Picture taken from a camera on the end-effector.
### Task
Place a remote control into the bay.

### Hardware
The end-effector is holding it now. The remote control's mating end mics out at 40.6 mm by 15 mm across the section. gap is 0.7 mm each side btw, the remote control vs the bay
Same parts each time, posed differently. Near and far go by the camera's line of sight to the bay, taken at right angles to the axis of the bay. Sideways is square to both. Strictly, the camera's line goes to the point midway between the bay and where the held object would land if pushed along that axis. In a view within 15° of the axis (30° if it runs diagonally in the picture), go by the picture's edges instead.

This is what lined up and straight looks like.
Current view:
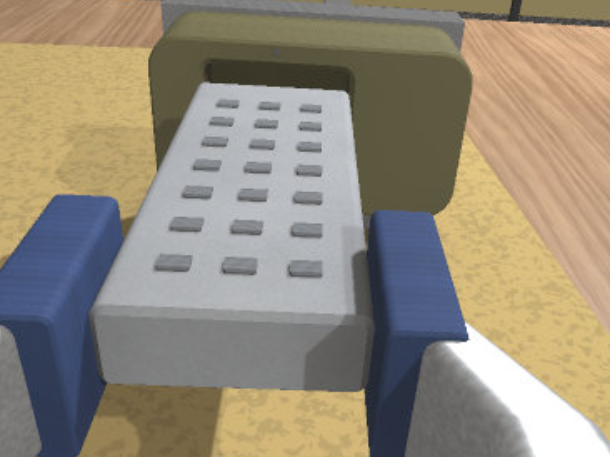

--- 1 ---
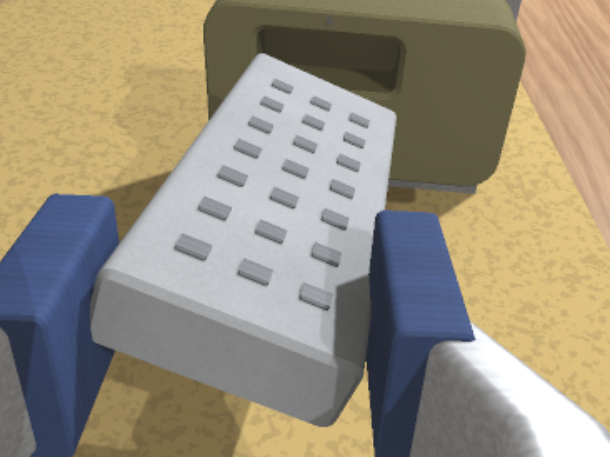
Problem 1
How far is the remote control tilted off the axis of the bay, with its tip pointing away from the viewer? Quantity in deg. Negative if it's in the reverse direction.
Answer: 4

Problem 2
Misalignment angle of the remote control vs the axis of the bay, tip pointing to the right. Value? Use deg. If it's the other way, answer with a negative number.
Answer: 4

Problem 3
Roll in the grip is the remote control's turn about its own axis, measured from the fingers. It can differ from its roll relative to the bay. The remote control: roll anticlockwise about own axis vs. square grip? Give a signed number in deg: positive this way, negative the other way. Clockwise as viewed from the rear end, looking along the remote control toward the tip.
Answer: -18
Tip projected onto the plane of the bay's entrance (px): (326, 72)
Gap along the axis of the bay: 22 mm

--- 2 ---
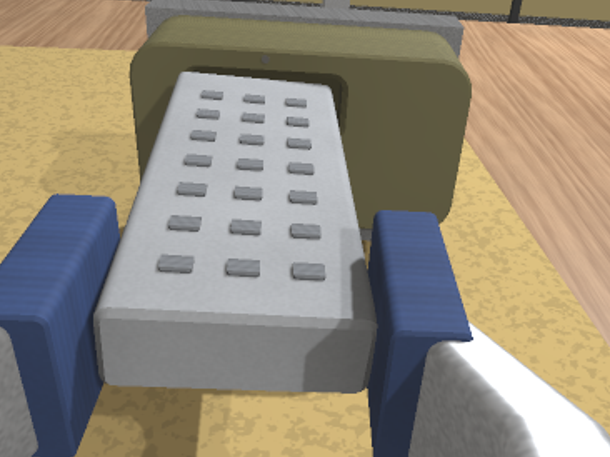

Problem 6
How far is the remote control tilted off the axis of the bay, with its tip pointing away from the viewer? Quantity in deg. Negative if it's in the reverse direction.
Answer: -1

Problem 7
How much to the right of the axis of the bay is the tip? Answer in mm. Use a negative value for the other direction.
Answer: -3

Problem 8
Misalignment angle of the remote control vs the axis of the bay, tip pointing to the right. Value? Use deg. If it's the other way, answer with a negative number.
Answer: -4

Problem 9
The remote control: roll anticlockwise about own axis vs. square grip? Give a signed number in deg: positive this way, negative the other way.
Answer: -3
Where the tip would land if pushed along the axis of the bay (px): (255, 100)
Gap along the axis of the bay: 3 mm

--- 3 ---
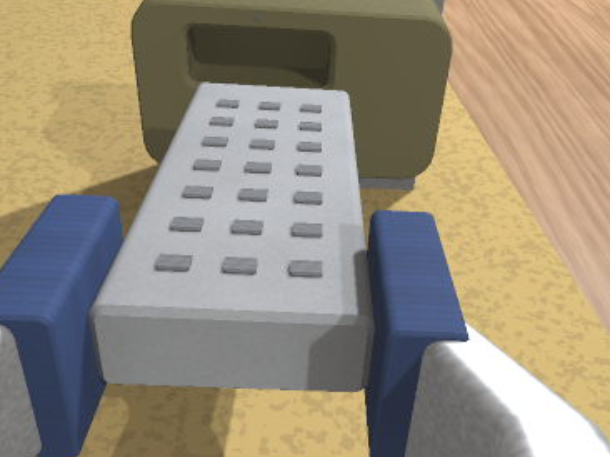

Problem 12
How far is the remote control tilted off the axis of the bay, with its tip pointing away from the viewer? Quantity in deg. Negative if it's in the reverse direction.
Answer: 4

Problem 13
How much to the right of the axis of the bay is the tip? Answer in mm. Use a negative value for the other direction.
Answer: 6

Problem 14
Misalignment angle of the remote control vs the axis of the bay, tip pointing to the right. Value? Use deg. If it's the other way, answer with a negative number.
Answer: 2

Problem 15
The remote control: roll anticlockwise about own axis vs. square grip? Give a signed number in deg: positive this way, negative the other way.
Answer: 0
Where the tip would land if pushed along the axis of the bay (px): (276, 81)
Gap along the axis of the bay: 22 mm

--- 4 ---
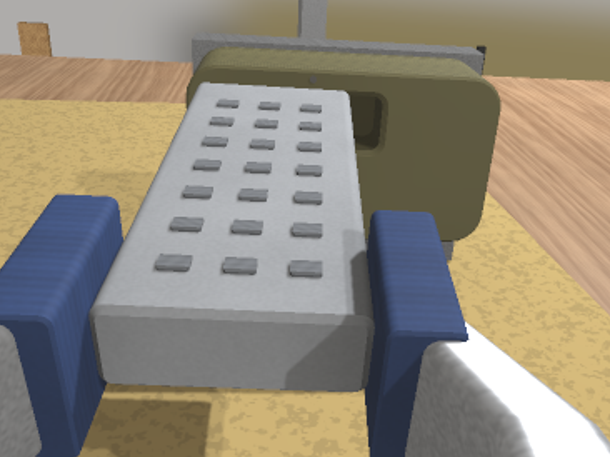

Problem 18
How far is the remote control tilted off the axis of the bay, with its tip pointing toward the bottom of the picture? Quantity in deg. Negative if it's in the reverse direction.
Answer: -6

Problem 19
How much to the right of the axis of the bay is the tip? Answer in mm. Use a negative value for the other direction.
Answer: -11

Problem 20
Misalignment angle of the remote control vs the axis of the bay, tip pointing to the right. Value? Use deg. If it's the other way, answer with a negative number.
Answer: 3

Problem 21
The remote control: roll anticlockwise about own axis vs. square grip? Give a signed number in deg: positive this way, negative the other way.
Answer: 0
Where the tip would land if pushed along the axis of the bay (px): (274, 101)
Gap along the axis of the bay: 13 mm

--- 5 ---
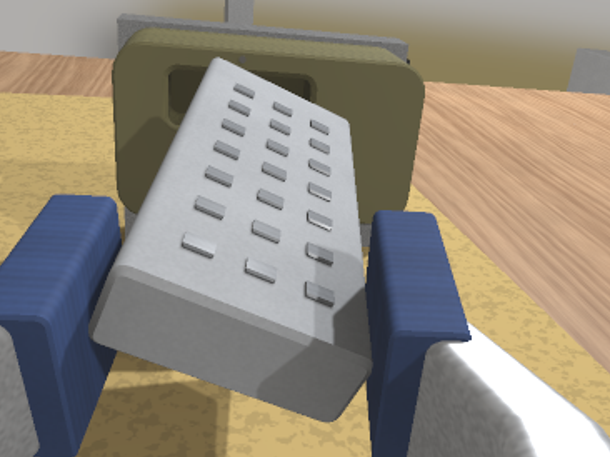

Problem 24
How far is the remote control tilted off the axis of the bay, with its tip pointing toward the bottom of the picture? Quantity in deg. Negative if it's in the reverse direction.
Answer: -6

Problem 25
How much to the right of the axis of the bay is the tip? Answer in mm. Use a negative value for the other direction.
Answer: 8

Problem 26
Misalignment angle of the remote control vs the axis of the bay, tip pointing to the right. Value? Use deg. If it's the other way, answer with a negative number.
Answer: 9

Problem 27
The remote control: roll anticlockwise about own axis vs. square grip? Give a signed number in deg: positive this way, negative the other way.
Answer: -23
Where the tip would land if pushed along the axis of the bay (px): (267, 97)

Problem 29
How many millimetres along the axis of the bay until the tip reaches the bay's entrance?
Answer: Hard to tell from nearly end-on: roughly 6 to 27 mm. A side view would settle it.

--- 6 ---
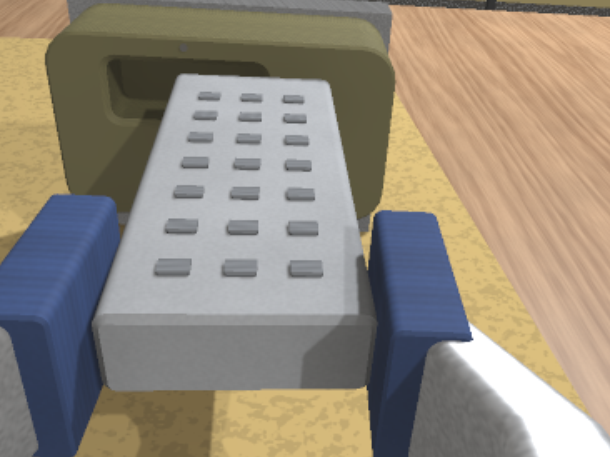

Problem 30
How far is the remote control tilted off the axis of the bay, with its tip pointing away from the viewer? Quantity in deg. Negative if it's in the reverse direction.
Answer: 0

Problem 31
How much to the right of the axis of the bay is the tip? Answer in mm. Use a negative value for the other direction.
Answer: 18

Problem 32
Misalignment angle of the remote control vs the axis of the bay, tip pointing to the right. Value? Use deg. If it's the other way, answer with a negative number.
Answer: -2

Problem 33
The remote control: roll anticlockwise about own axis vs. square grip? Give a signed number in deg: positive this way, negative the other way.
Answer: 0
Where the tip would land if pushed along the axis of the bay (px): (254, 99)
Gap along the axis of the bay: 3 mm

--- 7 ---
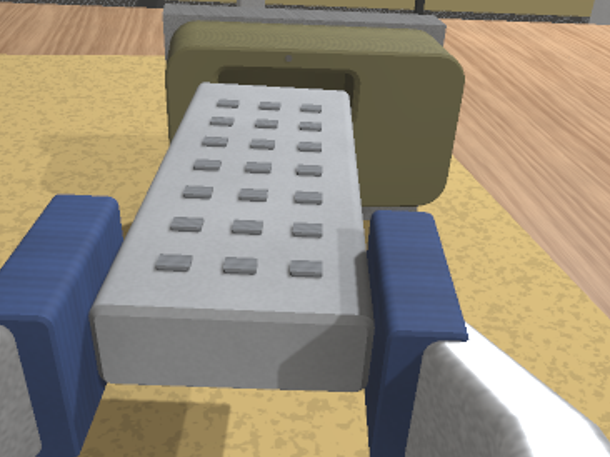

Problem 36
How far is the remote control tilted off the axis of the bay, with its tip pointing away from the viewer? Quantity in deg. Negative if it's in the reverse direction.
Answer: 2

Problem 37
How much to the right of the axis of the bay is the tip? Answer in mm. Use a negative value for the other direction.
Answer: -5

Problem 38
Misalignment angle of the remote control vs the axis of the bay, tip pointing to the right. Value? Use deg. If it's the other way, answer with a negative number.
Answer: 8

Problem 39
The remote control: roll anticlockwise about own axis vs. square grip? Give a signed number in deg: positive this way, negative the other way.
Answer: 0
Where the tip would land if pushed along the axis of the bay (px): (267, 84)
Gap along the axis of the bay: 25 mm
